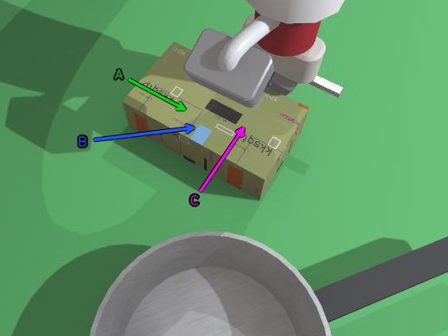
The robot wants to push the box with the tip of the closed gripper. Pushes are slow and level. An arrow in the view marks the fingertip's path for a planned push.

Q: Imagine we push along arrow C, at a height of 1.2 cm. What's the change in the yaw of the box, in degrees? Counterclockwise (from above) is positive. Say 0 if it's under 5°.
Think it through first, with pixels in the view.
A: The push goes from (200, 190) to (243, 128).
In the view, it goes mostly up.
The center of mass is at (214, 117). Projected to the push's height, it's at (214, 124).
The push's line passes right of the center of mass.
Pushing up, right of the center of mass, turns it counterclockwise.
Answer: 19
